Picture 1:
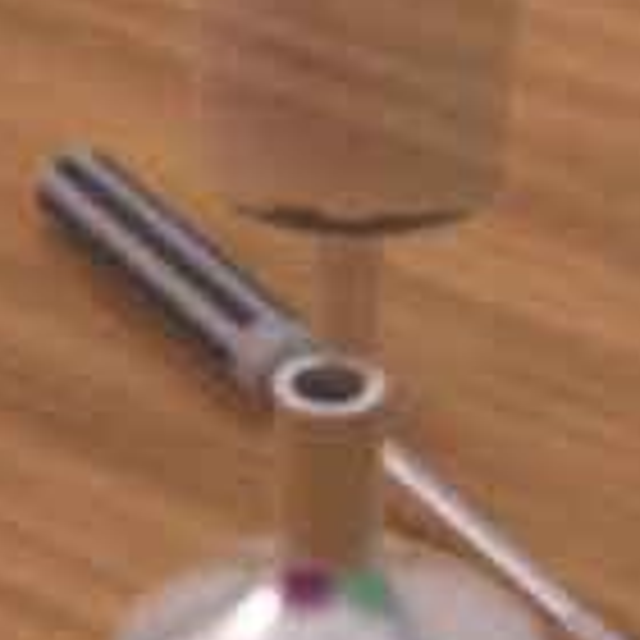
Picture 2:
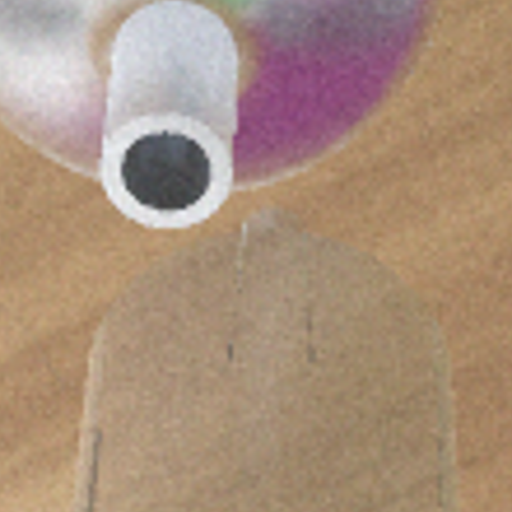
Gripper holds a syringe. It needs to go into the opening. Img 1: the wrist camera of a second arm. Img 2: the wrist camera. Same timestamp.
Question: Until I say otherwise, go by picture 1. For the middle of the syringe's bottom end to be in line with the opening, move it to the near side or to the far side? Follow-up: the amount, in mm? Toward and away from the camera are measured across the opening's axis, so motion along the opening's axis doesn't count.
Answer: far side, 6.9 mm
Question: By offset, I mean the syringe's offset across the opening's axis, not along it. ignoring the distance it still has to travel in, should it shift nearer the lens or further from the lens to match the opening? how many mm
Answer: further from the lens, 6.9 mm
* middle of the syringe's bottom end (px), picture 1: [346, 374]
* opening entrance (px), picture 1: [329, 384]
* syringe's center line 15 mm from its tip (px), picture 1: [350, 177]
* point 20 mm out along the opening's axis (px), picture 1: [329, 131]
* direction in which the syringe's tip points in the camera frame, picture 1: [-0.05, 0.73, 0.68]
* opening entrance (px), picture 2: [166, 171]
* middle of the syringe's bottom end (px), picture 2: [274, 235]
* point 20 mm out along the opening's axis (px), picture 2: [151, 359]
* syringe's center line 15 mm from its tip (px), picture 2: [270, 374]
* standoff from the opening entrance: 5.1 mm
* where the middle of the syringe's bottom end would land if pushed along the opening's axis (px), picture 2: [275, 190]
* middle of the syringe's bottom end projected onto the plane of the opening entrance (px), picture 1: [345, 435]
